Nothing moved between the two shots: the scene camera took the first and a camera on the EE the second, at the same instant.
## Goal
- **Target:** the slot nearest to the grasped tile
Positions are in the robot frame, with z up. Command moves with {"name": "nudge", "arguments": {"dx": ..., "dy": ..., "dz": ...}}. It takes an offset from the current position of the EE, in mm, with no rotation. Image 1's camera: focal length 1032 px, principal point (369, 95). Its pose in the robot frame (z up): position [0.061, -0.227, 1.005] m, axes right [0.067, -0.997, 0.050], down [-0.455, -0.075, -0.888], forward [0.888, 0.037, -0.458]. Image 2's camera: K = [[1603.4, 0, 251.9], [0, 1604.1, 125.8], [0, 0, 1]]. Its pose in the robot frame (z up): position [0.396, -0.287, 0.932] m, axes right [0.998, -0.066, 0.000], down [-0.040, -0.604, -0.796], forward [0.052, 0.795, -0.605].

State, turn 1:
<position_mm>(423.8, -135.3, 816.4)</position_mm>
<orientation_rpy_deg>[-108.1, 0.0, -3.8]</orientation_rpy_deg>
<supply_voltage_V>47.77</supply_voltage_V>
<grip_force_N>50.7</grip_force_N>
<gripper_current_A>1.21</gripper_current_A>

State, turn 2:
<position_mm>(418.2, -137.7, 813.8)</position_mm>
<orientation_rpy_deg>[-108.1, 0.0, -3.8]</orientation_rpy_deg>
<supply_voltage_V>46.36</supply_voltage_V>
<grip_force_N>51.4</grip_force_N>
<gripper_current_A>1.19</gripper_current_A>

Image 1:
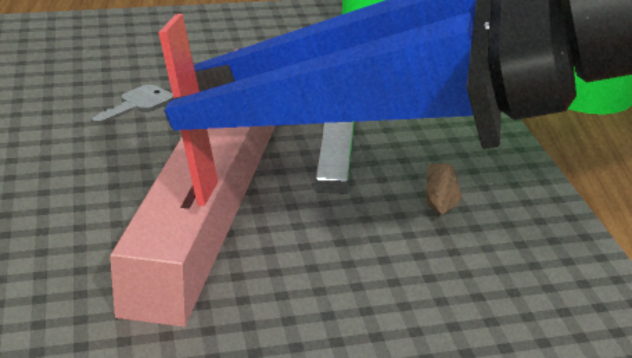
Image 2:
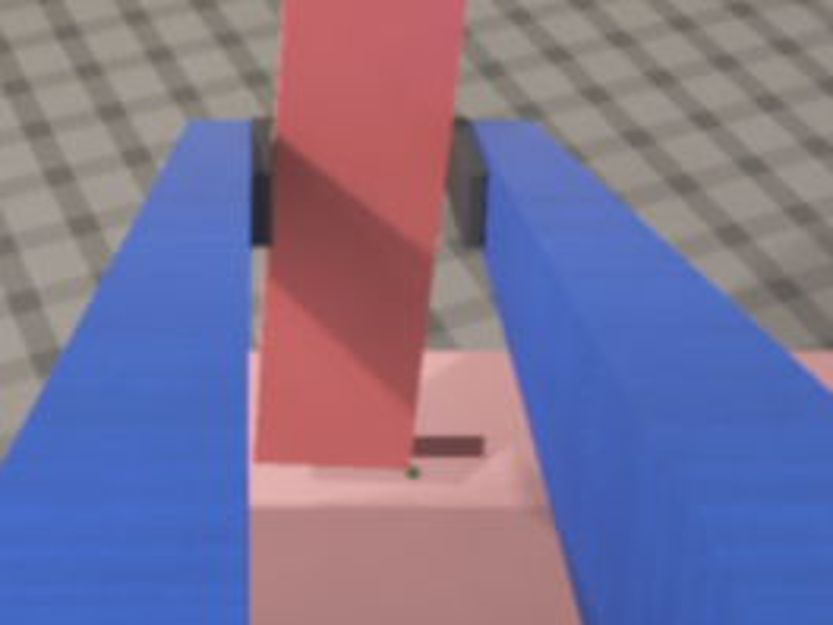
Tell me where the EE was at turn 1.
(423.8, -135.3, 816.4)
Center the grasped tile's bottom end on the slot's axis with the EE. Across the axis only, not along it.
{"name": "nudge", "arguments": {"dx": 12.3, "dy": 9.8, "dz": 0.0}}
